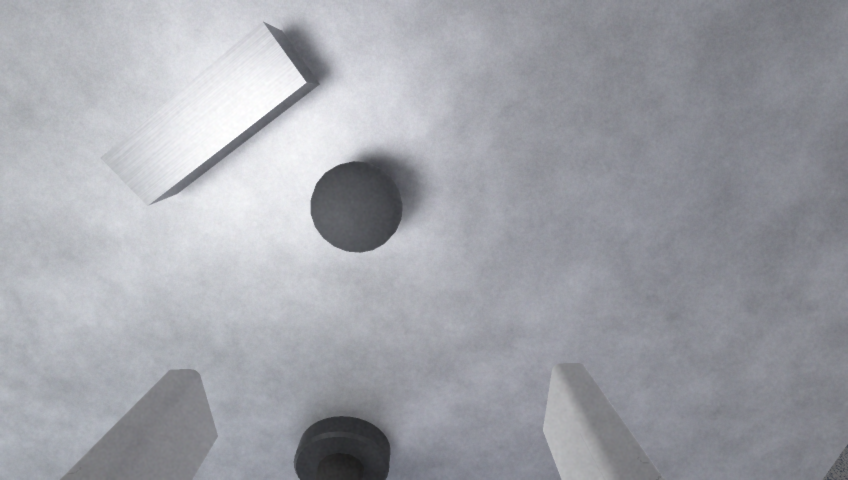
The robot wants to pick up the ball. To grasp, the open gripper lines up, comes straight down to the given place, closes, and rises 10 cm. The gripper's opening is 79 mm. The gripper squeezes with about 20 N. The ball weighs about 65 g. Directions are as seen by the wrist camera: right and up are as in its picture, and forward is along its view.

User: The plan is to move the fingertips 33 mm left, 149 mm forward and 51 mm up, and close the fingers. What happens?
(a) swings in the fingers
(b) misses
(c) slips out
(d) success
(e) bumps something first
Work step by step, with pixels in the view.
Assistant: Open fingertips: (294, 220) and (417, 219)
Their height above the table: 37 mm
Way in: clear.
The fingers overlap it by 22 mm from their tips.
Width at the pads: 56 mm
Once gripped, the pads press on it about 10° from head-on.
Weight: about 65 g
Center of mass: (357, 207), 6 mm horizontally from the middle of where it's gripped
The pads can hold that.
Answer: d

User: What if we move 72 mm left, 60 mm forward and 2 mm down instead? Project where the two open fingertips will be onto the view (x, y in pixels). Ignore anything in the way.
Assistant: (117, 343) and (317, 341)

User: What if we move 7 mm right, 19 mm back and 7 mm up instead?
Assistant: (183, 414) and (619, 406)

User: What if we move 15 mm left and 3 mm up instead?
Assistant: (146, 394) and (484, 388)

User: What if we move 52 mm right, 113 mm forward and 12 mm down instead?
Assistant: (427, 333) and (571, 331)

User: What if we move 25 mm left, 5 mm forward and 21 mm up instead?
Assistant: (119, 312) and (440, 308)

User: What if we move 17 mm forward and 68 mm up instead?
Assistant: (245, 135) and (526, 133)

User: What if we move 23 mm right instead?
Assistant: (307, 406) and (644, 400)
